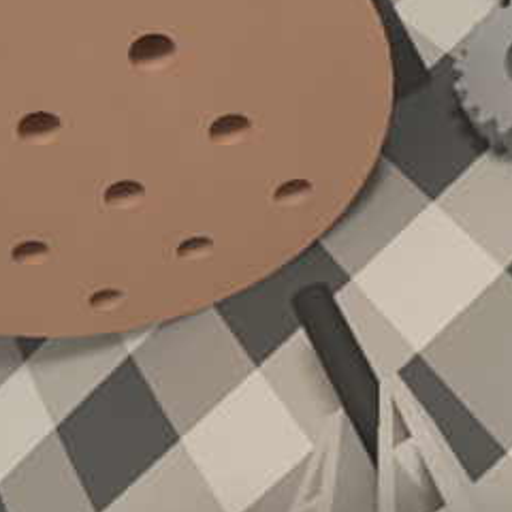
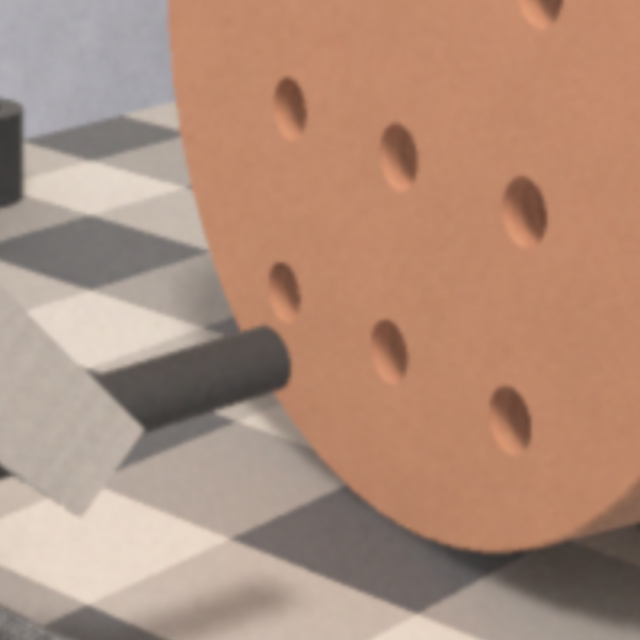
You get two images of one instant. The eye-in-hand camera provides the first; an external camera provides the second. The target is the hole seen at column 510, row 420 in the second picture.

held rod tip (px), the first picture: (310, 295)
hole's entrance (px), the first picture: (293, 192)
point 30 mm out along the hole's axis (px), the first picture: (334, 314)
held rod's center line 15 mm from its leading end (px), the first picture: (347, 367)
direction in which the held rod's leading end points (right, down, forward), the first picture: [-0.42, -0.70, 0.57]
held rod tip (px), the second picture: (269, 358)
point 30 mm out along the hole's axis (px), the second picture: (281, 469)
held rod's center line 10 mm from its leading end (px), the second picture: (191, 382)
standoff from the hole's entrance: 32.6 mm
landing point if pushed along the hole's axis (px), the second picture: (524, 310)
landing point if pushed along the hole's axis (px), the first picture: (265, 156)
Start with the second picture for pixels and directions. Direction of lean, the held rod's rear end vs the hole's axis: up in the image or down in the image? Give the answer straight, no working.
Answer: down
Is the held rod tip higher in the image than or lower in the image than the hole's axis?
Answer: higher
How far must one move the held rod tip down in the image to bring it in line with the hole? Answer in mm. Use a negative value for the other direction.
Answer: 11.6
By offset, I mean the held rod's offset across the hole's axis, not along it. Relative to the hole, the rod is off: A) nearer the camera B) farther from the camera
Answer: A
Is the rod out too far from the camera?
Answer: No
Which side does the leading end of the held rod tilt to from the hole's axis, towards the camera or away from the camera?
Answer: away
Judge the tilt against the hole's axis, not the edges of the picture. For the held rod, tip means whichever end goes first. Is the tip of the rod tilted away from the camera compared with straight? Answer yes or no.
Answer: yes
